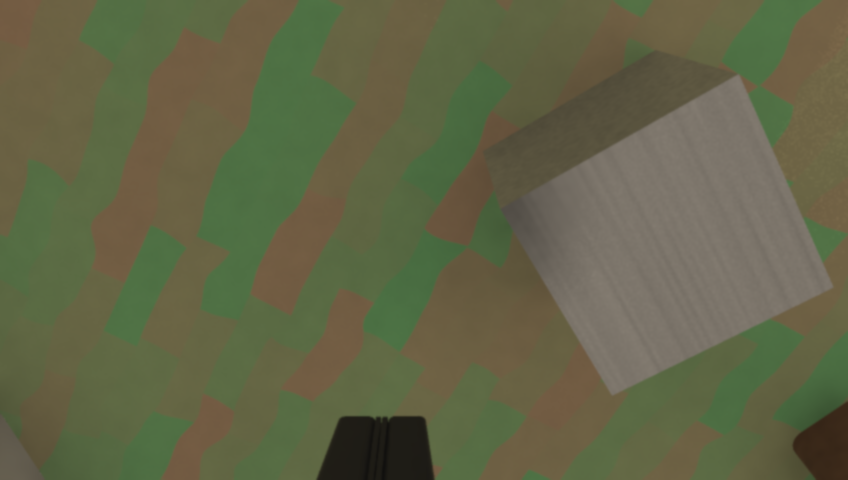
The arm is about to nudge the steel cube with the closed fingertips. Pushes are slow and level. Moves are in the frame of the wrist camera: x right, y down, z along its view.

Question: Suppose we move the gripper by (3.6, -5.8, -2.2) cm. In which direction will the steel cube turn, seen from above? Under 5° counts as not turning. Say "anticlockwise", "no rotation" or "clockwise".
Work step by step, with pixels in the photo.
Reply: The push goes from (383, 450) to (608, 116).
In the photo, it goes mostly up.
The center of mass is at (635, 210). Projected to the push's height, it's at (656, 233).
The push's line passes left of the center of mass.
Pushing up, left of the center of mass, turns it clockwise.
Answer: clockwise
